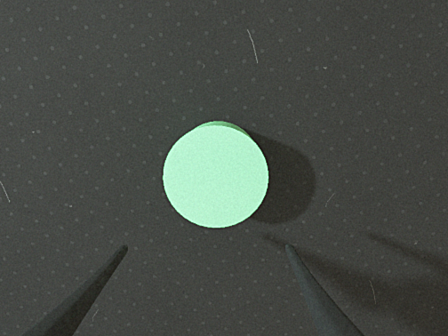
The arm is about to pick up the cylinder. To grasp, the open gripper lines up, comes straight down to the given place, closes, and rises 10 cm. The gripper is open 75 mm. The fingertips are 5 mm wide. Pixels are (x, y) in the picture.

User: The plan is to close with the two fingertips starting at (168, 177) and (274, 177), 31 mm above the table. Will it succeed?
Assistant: Yes
